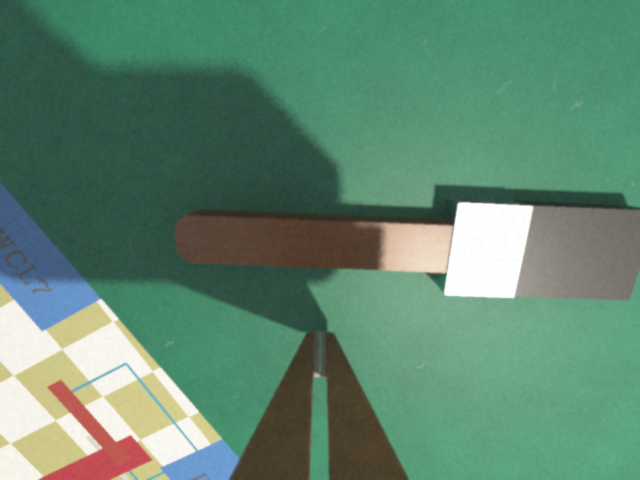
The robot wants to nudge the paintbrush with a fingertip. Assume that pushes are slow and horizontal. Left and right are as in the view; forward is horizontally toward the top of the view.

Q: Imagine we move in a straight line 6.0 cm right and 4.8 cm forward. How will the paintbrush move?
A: It slides along with almost no turn.

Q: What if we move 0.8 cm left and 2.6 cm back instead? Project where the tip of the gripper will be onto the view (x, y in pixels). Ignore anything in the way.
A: [302, 388]

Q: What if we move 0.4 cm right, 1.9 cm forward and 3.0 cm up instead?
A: [333, 335]

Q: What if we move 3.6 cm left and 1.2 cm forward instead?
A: [232, 311]
